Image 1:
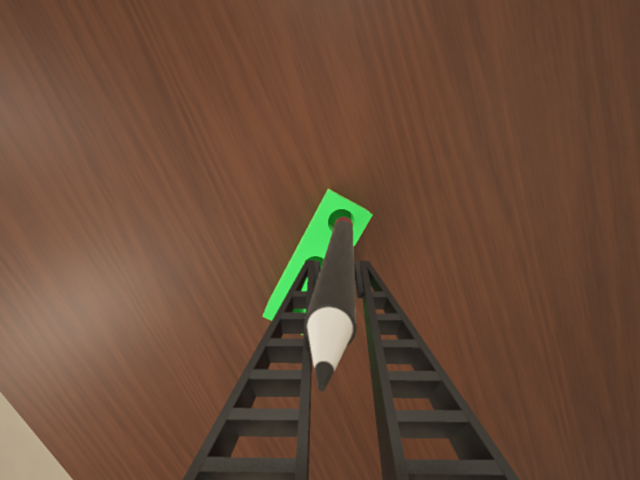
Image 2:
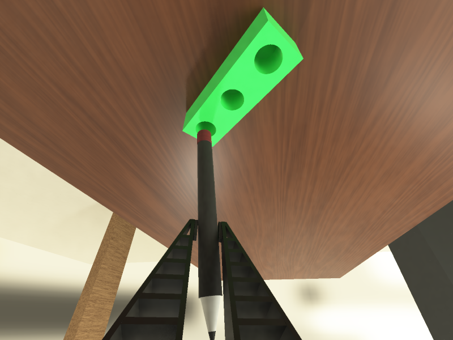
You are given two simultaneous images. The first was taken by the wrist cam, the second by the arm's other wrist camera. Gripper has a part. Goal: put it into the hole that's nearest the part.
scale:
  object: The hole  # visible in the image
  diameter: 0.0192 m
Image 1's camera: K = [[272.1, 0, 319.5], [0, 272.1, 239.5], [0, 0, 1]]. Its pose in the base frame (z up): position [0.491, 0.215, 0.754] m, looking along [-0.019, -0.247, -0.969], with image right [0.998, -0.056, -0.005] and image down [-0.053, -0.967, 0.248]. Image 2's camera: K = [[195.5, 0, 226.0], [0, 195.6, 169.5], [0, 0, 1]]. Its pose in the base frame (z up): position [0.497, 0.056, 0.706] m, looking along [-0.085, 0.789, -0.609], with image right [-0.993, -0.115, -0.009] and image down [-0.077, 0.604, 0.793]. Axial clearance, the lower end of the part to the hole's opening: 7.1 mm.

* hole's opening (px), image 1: [341, 222]
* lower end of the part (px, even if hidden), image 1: [343, 225]
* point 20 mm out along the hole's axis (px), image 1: [343, 228]
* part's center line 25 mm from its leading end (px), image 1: [342, 234]
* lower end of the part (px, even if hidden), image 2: [204, 133]
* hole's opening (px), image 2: [205, 129]
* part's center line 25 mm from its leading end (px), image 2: [204, 154]
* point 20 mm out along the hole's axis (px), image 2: [204, 145]
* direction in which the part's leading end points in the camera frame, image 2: [-0.10, -0.80, 0.59]
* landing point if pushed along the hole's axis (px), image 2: [204, 128]
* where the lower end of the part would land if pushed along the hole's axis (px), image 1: [342, 223]

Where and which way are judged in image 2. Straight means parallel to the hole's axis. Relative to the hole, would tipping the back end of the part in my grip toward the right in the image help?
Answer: No

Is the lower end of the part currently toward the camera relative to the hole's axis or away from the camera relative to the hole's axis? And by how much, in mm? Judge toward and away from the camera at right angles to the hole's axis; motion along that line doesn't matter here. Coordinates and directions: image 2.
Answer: toward, 1.0 mm
